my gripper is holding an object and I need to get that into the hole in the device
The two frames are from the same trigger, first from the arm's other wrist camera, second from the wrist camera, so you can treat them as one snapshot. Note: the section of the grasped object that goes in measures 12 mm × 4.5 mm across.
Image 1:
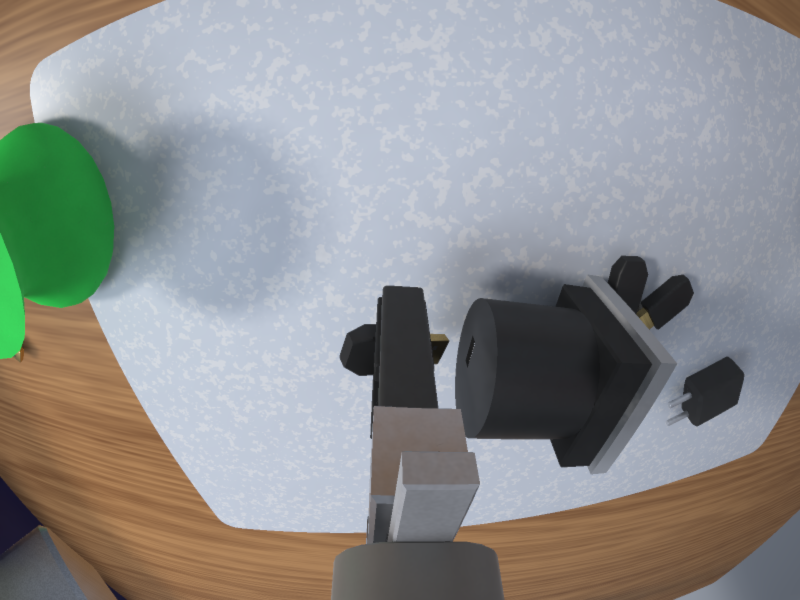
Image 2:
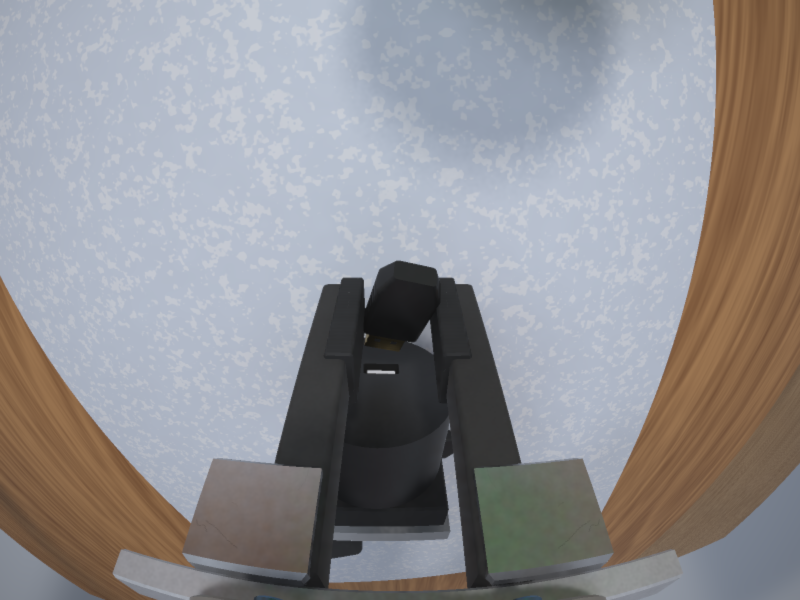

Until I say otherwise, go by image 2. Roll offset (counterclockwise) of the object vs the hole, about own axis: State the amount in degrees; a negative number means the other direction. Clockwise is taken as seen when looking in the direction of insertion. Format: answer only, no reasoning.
-2

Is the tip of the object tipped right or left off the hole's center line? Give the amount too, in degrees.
11° left

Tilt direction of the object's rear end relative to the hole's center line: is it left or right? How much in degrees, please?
11° right

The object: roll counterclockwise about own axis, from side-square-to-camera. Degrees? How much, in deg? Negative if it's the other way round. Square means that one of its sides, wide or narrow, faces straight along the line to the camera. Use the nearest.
18

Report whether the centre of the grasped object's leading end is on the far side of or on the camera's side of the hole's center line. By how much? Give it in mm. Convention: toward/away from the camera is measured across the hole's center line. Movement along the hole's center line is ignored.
0 mm

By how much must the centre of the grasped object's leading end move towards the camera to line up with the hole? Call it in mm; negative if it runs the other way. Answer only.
0

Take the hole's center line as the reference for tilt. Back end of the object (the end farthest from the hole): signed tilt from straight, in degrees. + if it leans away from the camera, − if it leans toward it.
-24°
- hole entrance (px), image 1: (470, 351)
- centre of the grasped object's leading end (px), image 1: (441, 349)
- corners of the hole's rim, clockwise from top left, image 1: (472, 334), (475, 342), (467, 368), (465, 360)
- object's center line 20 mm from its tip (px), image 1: (397, 350)
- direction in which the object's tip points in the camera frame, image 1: [0.86, 0.05, 0.51]
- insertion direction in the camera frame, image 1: [0.99, 0.11, 0.09]
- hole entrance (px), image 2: (381, 368)
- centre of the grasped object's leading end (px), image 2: (382, 343)
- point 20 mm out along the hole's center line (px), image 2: (382, 323)
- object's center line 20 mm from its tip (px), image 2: (396, 313)
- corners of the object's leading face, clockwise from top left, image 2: (365, 334), (399, 340), (399, 352), (364, 346)
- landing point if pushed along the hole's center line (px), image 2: (381, 368)
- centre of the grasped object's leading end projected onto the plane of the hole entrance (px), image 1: (470, 351)
